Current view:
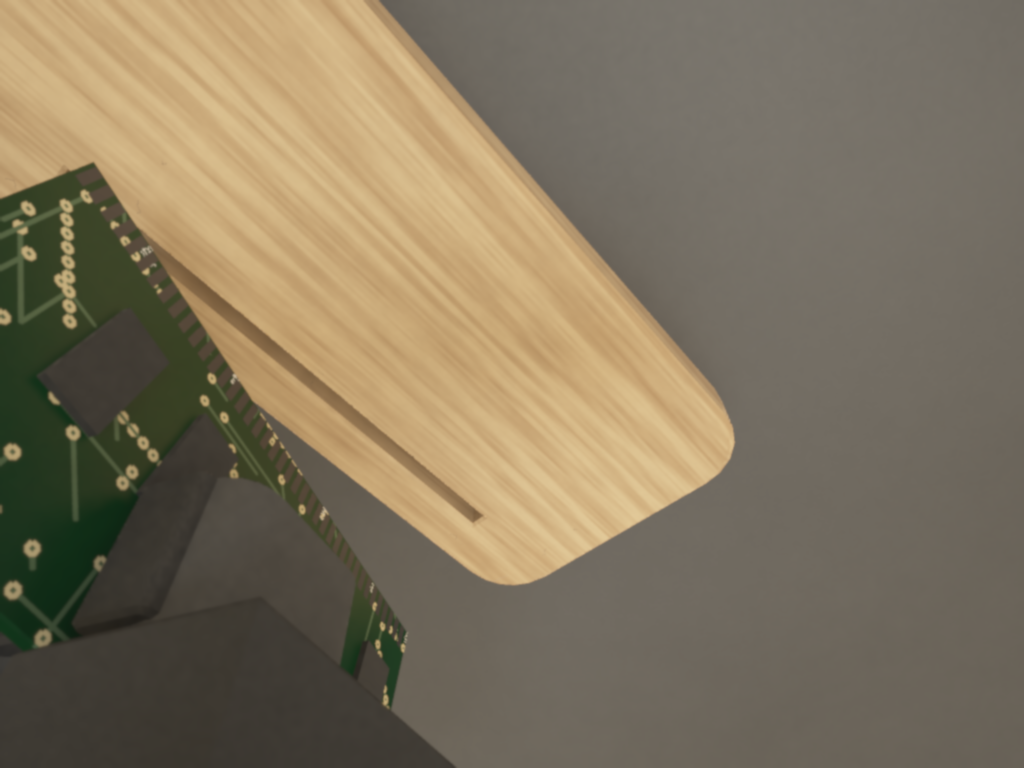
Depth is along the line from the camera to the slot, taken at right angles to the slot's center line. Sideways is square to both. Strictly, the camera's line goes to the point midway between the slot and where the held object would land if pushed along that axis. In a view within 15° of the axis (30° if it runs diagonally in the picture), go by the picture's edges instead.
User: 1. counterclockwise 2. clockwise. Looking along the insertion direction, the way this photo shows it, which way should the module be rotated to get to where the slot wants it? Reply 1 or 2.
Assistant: 1
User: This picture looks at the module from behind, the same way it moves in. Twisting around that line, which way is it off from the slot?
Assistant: Clockwise.
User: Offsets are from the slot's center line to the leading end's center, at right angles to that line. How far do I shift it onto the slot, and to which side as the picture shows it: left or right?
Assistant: 3.3 mm to the left
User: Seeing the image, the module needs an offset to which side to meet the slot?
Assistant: The left
